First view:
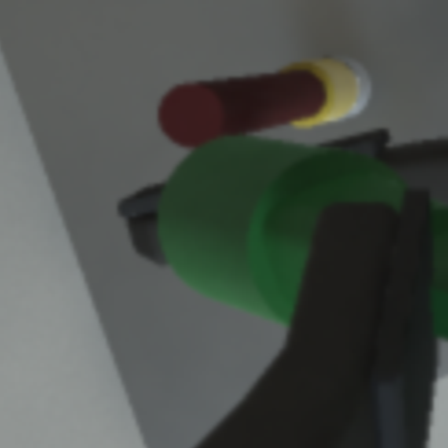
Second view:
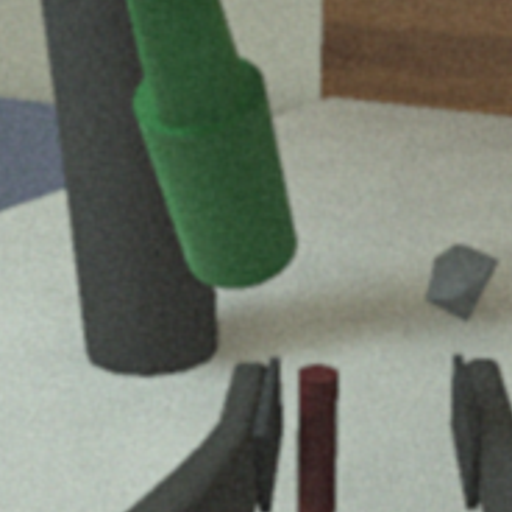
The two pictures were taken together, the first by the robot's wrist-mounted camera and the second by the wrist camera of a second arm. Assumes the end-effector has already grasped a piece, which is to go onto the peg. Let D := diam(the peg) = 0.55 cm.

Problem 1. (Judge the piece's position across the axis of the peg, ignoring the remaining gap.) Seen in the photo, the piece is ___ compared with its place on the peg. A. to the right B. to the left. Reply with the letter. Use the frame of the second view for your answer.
B
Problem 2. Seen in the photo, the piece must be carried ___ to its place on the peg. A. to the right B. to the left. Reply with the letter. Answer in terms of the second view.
A
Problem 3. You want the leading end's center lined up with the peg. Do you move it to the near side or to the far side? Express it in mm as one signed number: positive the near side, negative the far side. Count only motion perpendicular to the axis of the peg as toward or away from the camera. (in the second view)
-4
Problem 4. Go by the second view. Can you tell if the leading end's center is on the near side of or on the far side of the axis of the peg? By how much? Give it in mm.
Near side, 4 mm
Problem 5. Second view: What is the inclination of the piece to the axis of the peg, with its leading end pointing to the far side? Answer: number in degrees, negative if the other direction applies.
27.3
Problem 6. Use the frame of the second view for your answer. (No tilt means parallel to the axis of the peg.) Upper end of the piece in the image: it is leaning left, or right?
left
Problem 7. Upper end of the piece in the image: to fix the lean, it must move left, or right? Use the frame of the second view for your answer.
right
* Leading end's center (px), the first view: (238, 219)
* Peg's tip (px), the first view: (190, 115)
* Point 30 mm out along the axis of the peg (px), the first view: (103, 132)
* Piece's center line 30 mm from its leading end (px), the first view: (387, 257)
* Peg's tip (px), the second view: (318, 372)
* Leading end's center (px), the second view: (243, 249)
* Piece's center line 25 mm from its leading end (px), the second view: (189, 57)
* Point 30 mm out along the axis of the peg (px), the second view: (321, 133)
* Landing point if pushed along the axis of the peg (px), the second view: (246, 388)
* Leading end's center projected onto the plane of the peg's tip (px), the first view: (277, 201)
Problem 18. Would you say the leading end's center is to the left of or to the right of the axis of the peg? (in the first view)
Right
